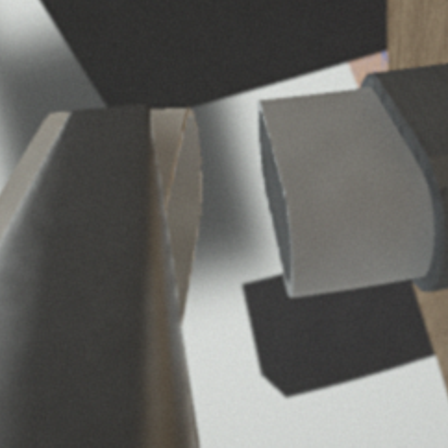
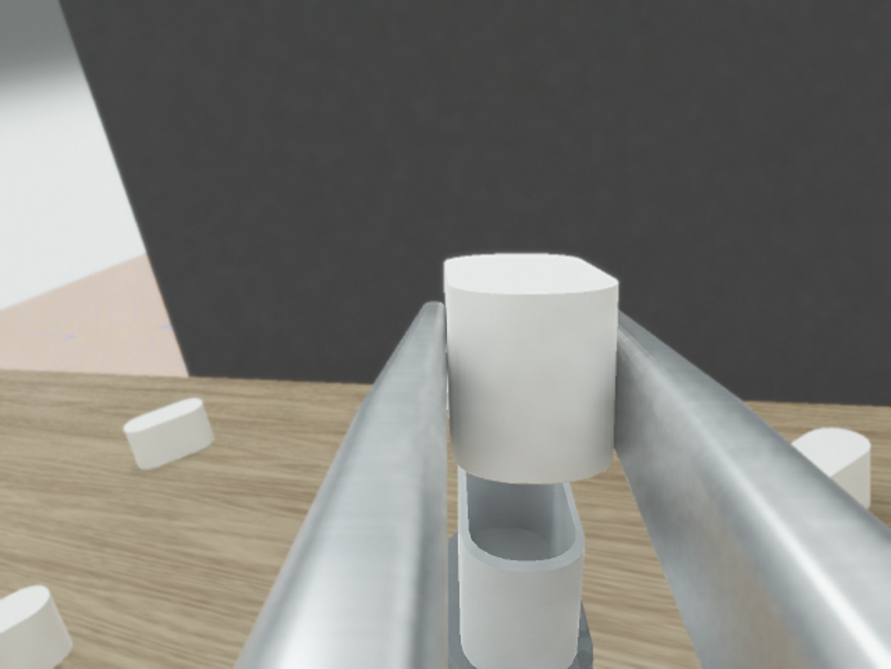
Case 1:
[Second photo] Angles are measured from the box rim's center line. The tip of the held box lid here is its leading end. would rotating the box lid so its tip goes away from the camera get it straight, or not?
yes
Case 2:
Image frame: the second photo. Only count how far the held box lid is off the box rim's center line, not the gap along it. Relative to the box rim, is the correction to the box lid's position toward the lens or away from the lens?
Away from the lens
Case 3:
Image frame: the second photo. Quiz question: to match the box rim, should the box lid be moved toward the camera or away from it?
Away from it
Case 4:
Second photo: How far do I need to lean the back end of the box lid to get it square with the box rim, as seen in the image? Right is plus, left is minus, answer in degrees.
2°
